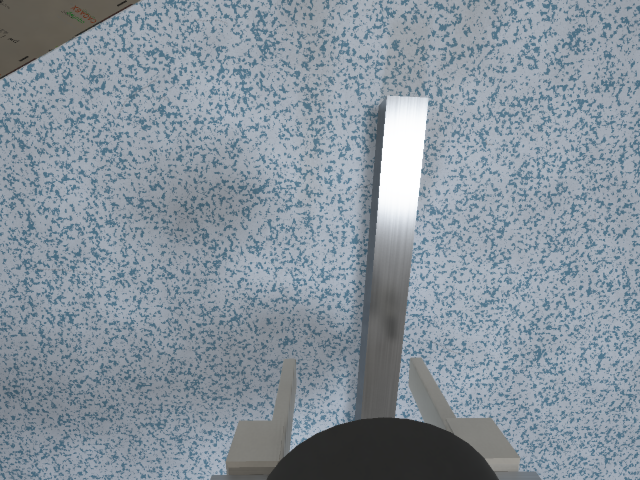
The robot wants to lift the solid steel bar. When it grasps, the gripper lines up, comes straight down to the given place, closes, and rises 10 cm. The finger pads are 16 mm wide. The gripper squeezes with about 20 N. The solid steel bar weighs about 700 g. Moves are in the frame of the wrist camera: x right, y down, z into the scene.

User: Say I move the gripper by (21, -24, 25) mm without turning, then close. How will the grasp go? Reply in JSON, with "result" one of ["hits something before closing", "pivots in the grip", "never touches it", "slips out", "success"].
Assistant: {"result": "success"}

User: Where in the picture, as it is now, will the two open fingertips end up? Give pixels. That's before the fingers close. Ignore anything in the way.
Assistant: (337, 311) and (433, 310)

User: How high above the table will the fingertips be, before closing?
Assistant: 14 mm
